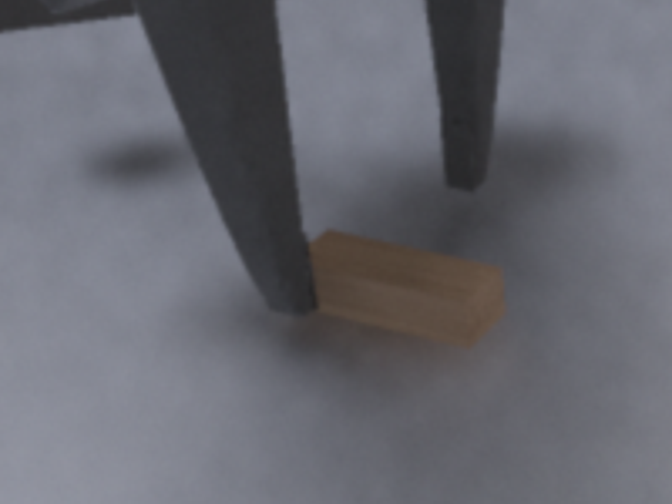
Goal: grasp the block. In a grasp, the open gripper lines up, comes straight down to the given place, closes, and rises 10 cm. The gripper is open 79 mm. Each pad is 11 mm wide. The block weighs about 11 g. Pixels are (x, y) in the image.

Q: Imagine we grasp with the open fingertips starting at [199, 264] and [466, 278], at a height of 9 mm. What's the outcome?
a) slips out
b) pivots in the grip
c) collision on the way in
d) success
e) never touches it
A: c
